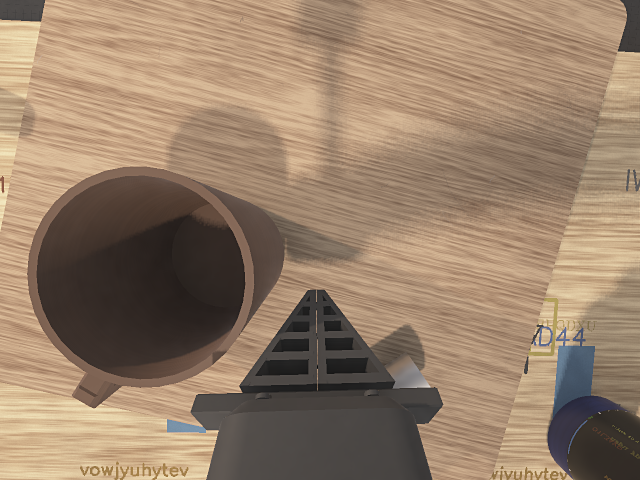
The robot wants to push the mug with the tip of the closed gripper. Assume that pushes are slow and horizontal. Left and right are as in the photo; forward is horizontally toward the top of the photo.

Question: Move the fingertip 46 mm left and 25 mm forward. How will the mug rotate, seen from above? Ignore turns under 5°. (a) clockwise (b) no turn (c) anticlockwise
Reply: c

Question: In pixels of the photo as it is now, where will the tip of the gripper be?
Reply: (230, 251)

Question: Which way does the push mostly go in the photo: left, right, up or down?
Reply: left

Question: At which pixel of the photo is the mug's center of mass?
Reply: (199, 269)
